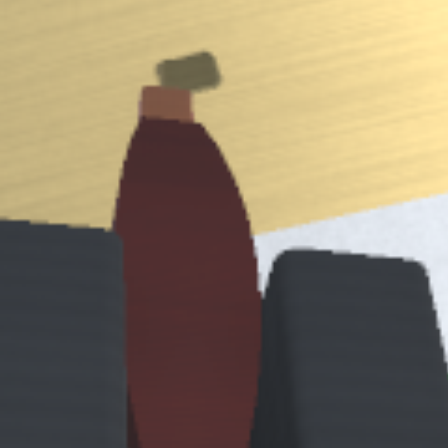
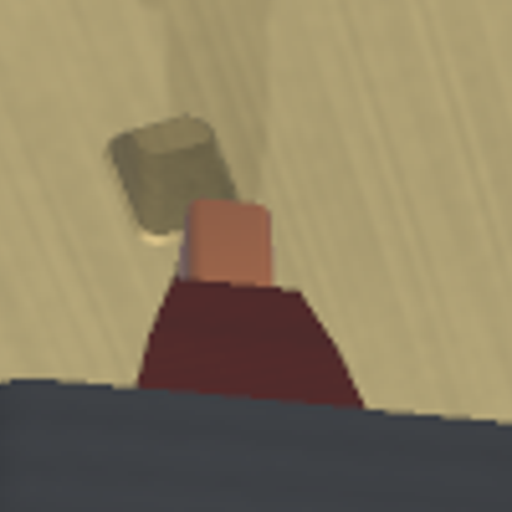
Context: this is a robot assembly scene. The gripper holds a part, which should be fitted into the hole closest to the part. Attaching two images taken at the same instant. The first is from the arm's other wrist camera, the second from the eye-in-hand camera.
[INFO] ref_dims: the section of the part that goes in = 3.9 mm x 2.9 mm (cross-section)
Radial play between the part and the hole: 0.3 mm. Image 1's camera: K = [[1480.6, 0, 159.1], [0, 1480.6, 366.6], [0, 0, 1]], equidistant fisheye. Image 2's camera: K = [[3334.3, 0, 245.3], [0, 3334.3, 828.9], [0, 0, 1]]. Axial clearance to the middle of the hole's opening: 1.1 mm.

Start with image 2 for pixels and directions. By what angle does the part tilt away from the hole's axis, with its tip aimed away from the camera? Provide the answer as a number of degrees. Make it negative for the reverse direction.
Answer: 0
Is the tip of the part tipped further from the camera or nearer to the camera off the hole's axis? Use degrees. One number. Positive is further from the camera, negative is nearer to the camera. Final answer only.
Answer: 0
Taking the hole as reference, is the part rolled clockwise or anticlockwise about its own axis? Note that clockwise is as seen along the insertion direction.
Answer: Clockwise
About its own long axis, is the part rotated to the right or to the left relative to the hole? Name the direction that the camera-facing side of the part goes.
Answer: Right
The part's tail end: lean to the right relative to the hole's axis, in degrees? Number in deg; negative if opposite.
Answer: 0
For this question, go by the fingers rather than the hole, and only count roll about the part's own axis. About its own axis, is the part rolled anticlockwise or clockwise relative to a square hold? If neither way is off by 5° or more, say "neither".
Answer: neither
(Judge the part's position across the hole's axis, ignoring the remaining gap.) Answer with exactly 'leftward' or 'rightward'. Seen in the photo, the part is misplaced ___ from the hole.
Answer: rightward
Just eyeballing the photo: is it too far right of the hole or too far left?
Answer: It's too far right.
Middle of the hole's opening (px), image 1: (187, 75)
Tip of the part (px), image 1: (164, 101)
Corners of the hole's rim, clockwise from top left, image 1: (153, 65), (210, 51), (221, 85), (165, 98)
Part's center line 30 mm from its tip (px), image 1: (180, 398)
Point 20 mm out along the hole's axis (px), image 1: (201, 255)
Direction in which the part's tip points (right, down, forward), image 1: [-0.03, -0.74, 0.67]
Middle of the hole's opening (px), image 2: (172, 181)
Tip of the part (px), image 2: (222, 244)
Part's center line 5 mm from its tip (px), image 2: (226, 340)
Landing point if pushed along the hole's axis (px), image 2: (221, 223)
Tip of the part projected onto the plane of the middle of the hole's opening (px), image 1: (163, 92)
